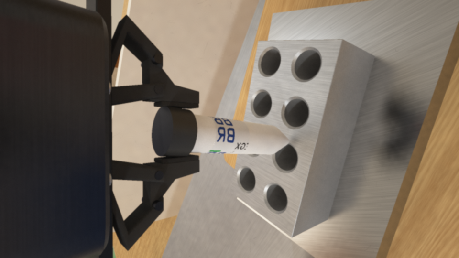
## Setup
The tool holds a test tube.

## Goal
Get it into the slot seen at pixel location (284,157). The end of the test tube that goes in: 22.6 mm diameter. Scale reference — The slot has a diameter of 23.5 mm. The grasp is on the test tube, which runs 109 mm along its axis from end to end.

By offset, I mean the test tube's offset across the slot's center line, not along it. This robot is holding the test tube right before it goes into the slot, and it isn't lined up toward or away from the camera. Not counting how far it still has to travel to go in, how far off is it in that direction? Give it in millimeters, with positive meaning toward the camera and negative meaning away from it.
+7.3 mm
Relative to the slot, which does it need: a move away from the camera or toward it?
away
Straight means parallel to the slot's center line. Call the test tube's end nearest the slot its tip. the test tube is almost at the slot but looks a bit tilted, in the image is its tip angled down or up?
its tip is angled down.
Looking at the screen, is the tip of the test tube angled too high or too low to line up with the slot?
Too low
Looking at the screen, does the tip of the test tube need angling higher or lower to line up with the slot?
Higher
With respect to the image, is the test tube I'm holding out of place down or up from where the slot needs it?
up
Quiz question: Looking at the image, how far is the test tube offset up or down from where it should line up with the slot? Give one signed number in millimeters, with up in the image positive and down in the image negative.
+13.2 mm
